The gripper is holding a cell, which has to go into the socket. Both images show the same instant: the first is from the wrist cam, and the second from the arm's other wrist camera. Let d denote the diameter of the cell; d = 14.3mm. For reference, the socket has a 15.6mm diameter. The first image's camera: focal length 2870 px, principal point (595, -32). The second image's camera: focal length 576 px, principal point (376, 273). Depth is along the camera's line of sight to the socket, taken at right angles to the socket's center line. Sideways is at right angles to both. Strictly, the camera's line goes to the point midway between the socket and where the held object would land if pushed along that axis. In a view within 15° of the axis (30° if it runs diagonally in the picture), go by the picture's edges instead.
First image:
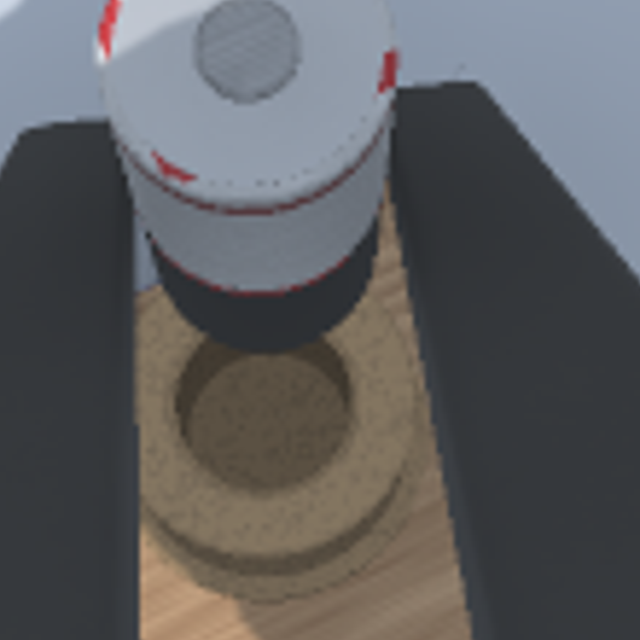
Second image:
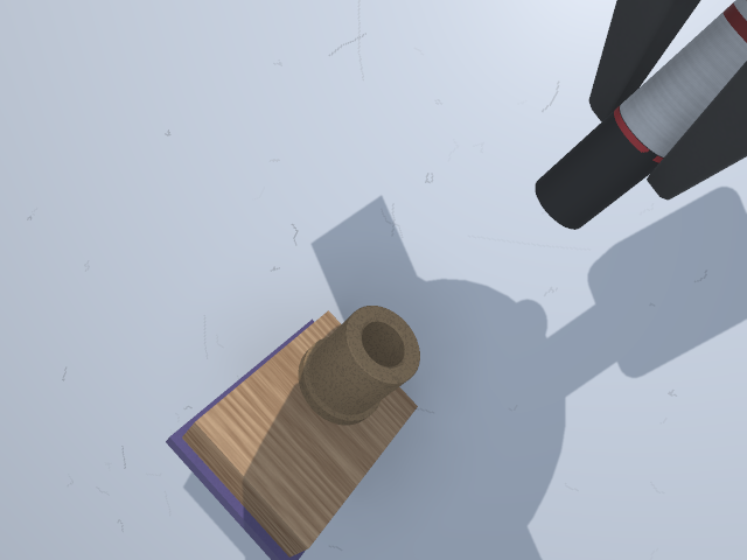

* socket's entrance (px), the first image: (264, 400)
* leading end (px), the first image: (266, 242)
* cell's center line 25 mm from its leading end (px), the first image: (258, 161)
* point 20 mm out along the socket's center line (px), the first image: (259, 369)
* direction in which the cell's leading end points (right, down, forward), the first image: [-0.09, 0.27, 0.96]
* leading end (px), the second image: (557, 204)
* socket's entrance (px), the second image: (385, 342)
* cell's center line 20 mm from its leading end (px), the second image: (629, 144)
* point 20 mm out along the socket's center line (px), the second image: (421, 311)
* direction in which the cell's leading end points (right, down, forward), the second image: [-0.51, 0.53, 0.68]
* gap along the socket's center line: 7.24 cm
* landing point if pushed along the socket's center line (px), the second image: (389, 346)
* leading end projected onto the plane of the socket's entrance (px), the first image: (281, 390)

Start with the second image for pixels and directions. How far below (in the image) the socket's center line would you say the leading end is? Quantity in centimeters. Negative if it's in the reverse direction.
0.17

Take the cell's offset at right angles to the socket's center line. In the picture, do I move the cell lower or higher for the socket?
Move it higher in the picture.

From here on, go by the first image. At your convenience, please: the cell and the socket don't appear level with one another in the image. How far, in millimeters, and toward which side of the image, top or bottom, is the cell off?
Toward the top, 0.9 mm
